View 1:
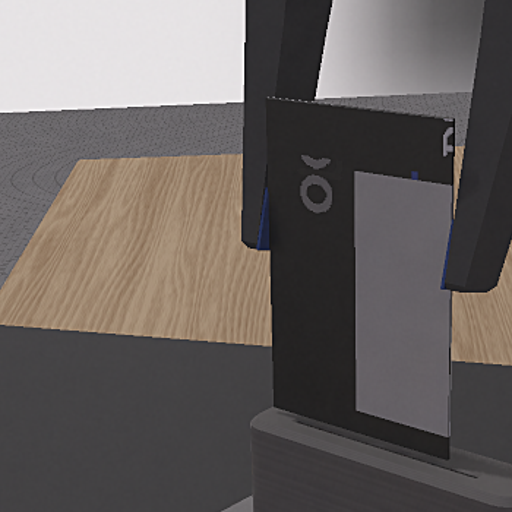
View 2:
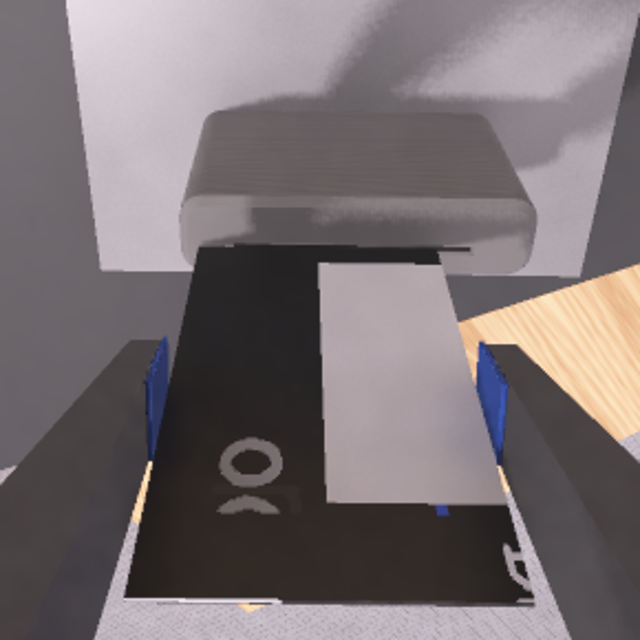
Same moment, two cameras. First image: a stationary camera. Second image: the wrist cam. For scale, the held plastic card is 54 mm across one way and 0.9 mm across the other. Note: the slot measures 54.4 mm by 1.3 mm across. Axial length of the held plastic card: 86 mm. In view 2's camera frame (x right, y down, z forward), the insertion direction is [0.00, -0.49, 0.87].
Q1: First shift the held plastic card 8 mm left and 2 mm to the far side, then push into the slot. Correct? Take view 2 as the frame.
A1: Not yet. That move goes the wrong way. Move the held plastic card 8 mm right and 2 mm to the far side. Then slide it straight in.
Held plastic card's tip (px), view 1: x=357, y=432
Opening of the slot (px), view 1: x=381, y=446
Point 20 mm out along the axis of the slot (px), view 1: x=381, y=374
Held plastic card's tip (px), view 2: x=317, y=249
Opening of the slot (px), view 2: x=353, y=249
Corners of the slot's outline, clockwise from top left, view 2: x=238, y=245, x=468, y=248, x=467, y=253, x=238, y=250
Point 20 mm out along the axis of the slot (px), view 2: x=358, y=301
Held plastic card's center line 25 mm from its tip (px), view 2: x=320, y=317
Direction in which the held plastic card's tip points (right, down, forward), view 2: [0.00, -0.49, 0.87]
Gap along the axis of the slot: 1 mm
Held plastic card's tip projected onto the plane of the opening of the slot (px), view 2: x=317, y=245
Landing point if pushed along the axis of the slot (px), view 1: x=357, y=437
